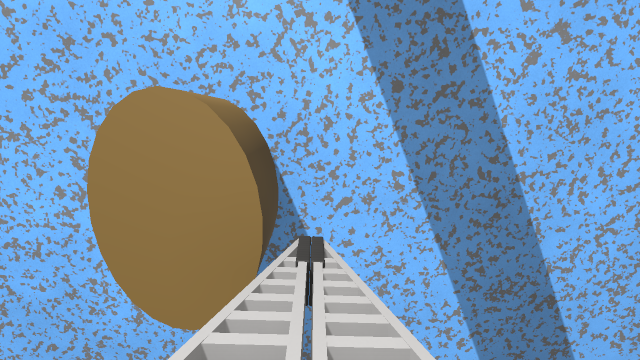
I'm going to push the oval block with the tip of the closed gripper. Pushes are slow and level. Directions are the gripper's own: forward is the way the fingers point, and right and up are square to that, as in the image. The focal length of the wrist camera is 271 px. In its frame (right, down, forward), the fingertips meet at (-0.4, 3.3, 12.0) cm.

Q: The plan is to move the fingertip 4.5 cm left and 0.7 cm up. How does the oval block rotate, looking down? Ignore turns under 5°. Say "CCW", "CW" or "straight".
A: CW
